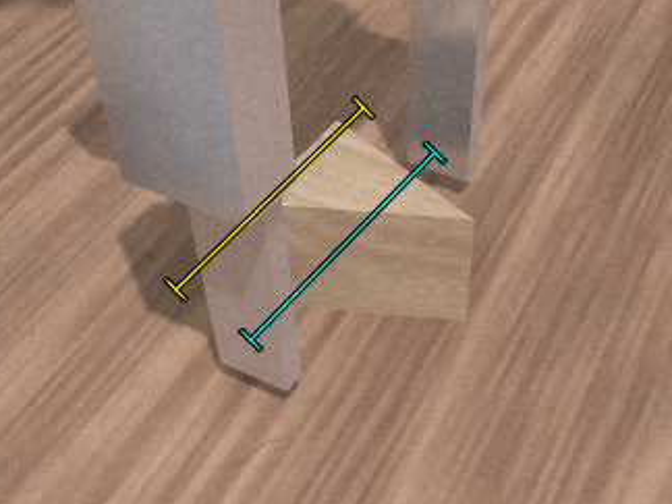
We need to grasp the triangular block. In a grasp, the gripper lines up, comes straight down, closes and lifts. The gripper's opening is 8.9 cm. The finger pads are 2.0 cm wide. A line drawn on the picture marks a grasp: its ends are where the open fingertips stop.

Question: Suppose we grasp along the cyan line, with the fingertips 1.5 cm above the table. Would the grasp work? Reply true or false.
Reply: true
